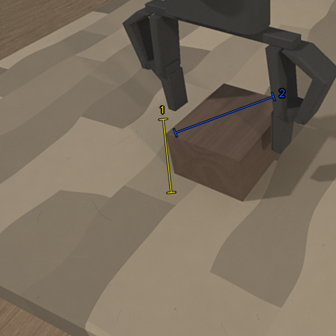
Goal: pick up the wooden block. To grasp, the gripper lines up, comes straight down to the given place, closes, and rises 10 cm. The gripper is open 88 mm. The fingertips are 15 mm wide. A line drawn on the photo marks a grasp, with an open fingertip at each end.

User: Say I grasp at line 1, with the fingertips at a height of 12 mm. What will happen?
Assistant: It slips out as the fingers close.
